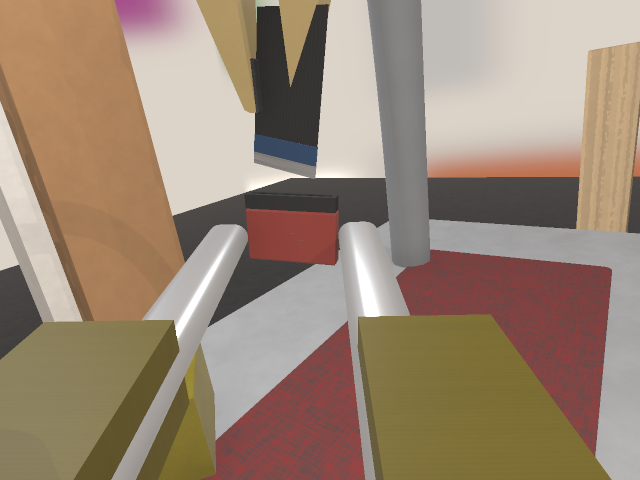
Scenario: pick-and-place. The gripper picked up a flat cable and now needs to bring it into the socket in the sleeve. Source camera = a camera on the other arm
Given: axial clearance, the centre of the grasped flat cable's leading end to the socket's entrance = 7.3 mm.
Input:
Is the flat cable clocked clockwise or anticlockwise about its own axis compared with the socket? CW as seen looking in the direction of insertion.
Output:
clockwise
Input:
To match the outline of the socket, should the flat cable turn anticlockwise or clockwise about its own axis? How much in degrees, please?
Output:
23° anticlockwise
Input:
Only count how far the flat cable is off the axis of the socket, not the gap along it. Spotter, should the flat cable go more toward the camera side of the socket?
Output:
Yes
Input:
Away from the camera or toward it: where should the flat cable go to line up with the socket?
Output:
Toward it
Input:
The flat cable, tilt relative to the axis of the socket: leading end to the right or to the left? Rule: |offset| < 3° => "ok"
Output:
left
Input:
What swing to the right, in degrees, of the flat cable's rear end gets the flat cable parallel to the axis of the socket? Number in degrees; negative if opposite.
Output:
-6
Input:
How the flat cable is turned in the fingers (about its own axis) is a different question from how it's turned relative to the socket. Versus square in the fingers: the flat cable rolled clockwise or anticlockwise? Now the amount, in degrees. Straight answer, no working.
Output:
23° clockwise
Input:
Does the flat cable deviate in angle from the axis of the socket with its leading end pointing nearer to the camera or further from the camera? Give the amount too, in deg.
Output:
3° further
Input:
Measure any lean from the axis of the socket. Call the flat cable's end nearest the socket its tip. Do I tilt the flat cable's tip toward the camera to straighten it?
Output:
Yes.
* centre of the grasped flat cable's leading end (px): [283, 170]
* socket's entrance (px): [290, 194]
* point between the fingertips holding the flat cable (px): [276, 111]
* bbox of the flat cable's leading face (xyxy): [254, 162, 315, 178]
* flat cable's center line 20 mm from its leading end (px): [285, 108]
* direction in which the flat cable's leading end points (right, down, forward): [-0.08, 0.92, 0.38]
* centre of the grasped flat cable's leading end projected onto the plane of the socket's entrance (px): [284, 191]
